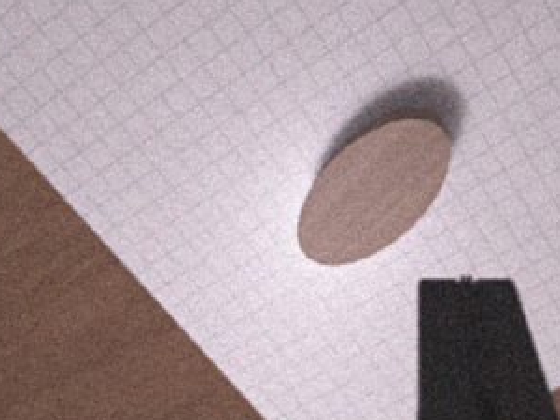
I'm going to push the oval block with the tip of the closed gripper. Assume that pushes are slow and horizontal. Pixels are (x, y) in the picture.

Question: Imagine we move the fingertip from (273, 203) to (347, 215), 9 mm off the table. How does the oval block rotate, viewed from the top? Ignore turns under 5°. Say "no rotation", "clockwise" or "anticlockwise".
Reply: anticlockwise
